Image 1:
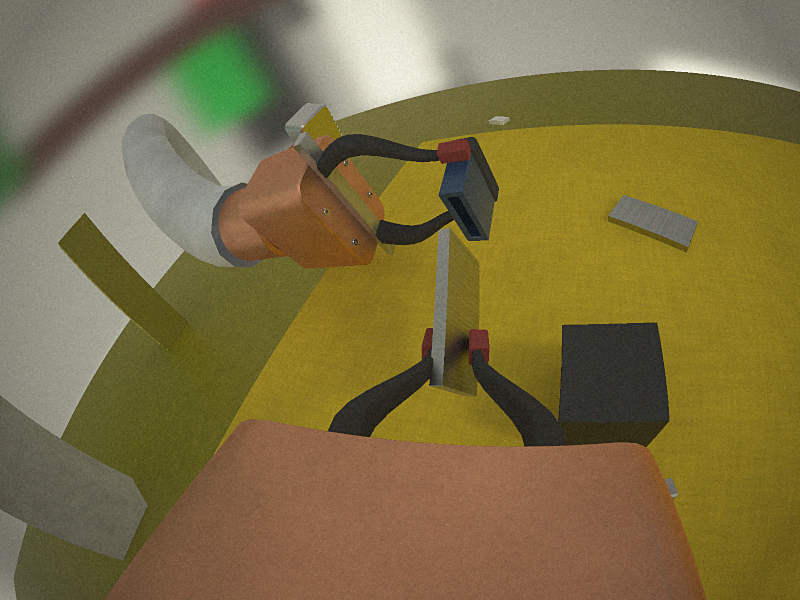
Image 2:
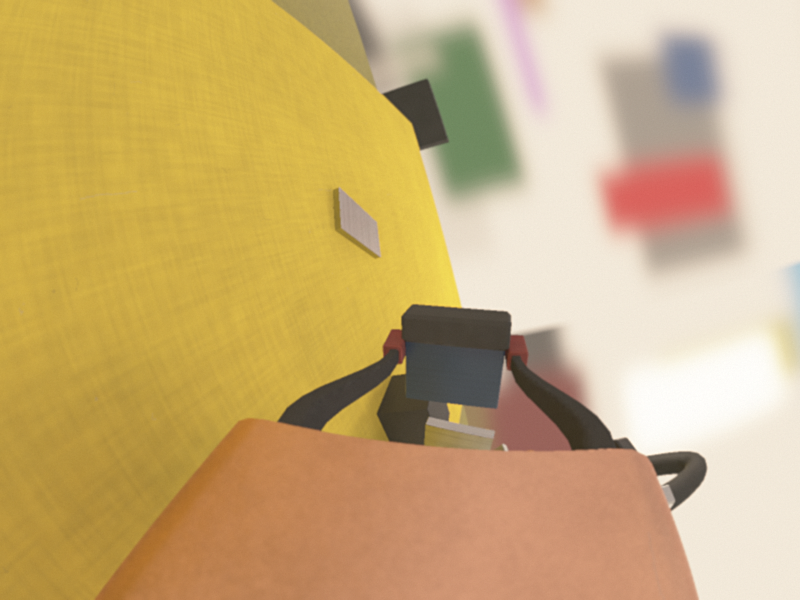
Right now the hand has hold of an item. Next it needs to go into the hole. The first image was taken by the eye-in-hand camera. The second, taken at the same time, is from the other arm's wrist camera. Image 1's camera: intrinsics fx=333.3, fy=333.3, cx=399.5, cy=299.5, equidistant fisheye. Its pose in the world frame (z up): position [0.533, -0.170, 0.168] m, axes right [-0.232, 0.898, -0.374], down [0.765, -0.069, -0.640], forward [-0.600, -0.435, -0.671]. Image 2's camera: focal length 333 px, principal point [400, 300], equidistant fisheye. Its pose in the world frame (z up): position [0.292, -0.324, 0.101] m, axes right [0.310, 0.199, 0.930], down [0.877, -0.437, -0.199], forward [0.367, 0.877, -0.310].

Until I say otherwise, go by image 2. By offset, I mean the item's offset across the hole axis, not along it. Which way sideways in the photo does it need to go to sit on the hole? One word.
left

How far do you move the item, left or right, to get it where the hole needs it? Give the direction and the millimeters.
4.8 mm left

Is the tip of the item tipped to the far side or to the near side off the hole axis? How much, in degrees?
10° to the near side
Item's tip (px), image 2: [460, 427]
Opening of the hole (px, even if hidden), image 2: [452, 395]
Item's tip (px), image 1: [460, 247]
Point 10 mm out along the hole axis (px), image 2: [451, 413]
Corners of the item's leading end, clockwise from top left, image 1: [438, 230], [449, 227], [479, 261], [469, 263]
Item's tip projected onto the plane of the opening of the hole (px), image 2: [463, 393]
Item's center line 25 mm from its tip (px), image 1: [459, 295]
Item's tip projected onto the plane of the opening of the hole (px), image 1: [467, 213]

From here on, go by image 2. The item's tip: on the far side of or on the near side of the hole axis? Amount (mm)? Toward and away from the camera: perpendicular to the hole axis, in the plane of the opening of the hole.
2.5 mm to the far side

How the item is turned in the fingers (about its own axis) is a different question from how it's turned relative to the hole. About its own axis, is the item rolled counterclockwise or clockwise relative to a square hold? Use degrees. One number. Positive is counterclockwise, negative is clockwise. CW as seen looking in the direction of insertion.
24
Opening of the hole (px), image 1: [465, 218]

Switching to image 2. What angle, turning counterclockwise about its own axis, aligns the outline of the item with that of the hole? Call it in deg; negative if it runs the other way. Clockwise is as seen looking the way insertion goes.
-3
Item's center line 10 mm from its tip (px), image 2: [458, 440]
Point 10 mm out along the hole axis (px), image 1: [462, 234]

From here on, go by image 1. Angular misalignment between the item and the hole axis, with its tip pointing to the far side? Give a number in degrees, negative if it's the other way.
2

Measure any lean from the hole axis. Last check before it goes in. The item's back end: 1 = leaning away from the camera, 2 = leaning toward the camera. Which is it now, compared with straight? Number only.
2
